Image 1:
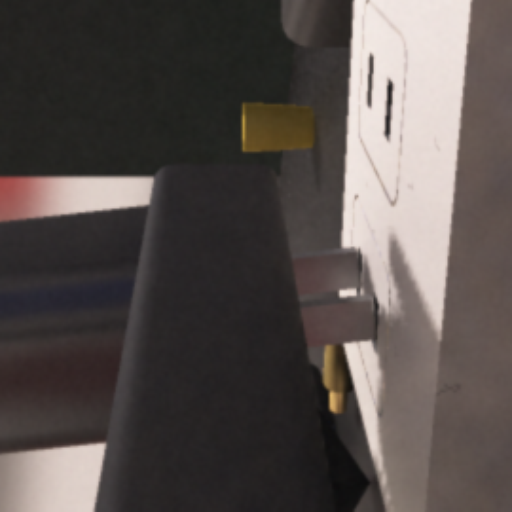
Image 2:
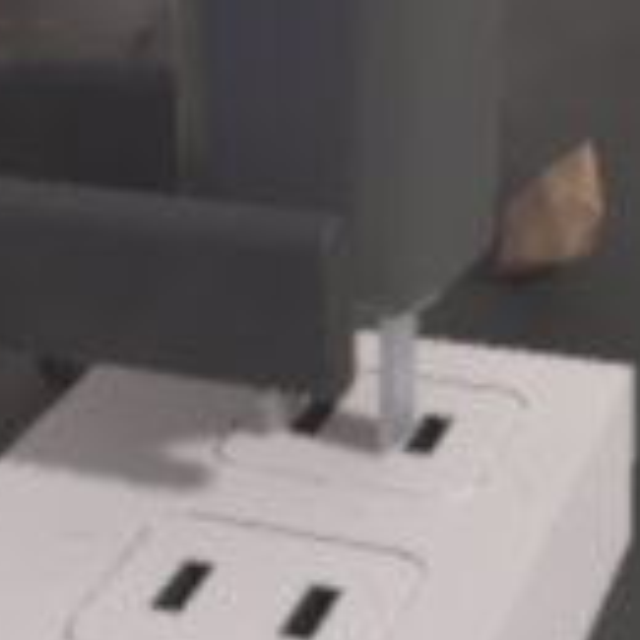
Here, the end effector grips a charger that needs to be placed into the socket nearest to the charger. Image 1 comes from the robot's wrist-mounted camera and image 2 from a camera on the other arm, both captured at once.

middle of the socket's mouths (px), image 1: [366, 297]
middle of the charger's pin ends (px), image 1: [366, 290]
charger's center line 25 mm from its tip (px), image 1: [194, 309]
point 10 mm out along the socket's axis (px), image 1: [299, 298]
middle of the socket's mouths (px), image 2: [370, 425]
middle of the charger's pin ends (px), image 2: [339, 429]
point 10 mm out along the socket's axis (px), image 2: [364, 341]
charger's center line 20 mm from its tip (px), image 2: [339, 246]
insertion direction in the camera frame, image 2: [0.10, 0.89, 0.44]
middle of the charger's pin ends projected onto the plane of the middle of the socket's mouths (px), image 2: [340, 434]
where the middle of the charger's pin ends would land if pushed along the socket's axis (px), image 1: [370, 290]
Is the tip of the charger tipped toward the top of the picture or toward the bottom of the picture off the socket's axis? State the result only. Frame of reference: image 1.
up
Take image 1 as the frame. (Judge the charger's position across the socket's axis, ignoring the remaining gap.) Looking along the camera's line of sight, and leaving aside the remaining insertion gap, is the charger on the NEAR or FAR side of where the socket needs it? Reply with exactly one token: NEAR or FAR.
NEAR
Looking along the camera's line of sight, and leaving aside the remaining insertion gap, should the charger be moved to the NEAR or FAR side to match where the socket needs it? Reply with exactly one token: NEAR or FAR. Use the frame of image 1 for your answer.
FAR
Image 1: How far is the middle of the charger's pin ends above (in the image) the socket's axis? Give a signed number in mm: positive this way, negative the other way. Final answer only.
1.0
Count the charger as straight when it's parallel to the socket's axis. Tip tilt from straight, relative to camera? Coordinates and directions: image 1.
4.5° toward the camera.
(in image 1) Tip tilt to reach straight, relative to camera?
4.5° away from the camera.
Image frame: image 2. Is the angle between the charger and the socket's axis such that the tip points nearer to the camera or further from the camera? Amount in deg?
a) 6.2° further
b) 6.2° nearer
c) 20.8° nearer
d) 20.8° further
b
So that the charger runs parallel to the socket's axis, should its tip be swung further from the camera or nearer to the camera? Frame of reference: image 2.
further
